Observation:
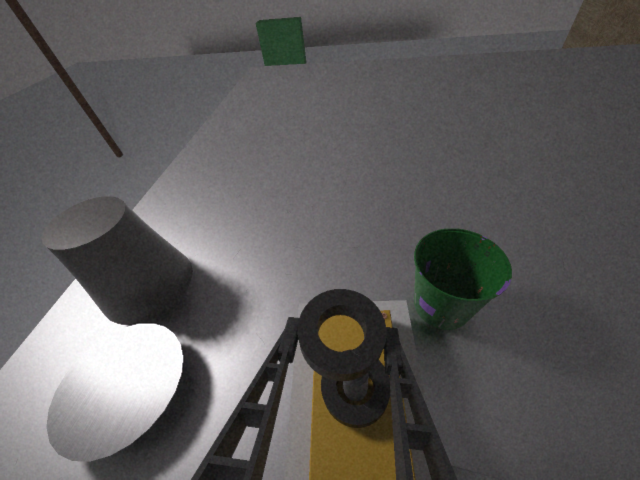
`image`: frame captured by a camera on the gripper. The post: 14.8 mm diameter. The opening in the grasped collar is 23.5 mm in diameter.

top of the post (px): (355, 370)
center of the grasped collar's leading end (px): (341, 336)
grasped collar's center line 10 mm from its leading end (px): (341, 328)
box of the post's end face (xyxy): [345, 360, 365, 381]
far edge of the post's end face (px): (354, 360)
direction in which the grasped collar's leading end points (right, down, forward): [0.01, 0.66, 0.76]
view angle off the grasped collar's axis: 23°
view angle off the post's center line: 17°
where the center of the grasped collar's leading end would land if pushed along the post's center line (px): (342, 353)
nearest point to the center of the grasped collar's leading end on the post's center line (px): (354, 355)
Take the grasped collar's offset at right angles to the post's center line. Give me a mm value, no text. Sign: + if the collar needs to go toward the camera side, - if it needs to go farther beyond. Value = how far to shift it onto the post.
10
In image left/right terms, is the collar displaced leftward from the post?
Yes
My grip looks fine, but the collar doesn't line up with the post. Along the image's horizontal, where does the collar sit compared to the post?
To the left of it.
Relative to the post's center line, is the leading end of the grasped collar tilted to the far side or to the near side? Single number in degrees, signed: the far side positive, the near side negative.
+1
